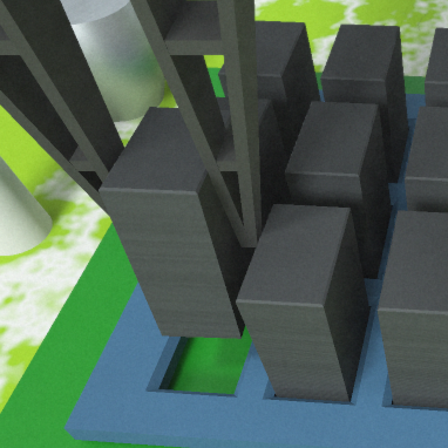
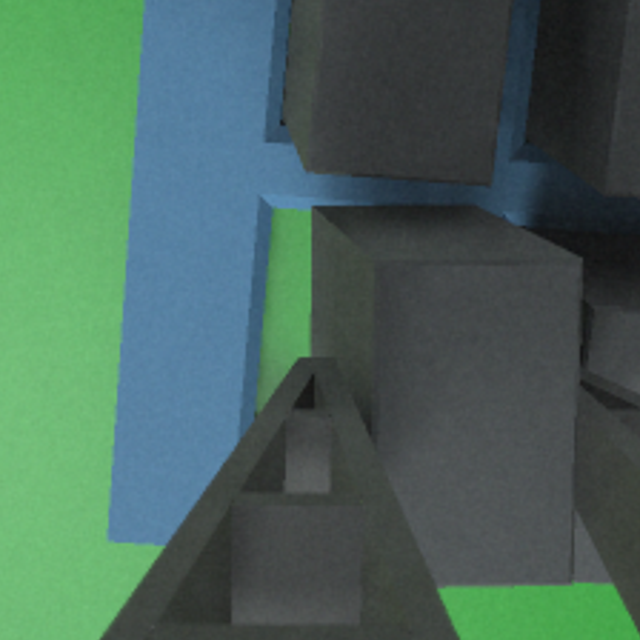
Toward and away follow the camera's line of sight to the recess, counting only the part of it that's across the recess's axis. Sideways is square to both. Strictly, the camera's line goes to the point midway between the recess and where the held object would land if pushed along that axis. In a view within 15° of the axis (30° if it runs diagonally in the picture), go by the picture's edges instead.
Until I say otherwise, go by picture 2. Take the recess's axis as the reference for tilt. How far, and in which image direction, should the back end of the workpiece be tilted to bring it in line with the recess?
5° to the left

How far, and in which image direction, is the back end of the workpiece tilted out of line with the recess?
5° to the right

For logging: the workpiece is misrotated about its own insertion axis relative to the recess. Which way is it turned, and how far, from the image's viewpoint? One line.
counterclockwise 4 degrees

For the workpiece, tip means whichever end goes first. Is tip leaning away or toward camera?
away

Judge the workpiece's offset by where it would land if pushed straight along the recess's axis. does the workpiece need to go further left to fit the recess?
yes

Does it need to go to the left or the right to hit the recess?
left

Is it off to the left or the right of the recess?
right

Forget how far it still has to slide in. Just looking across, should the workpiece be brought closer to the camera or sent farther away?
farther away

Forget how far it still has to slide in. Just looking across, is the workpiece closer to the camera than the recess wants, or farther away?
closer
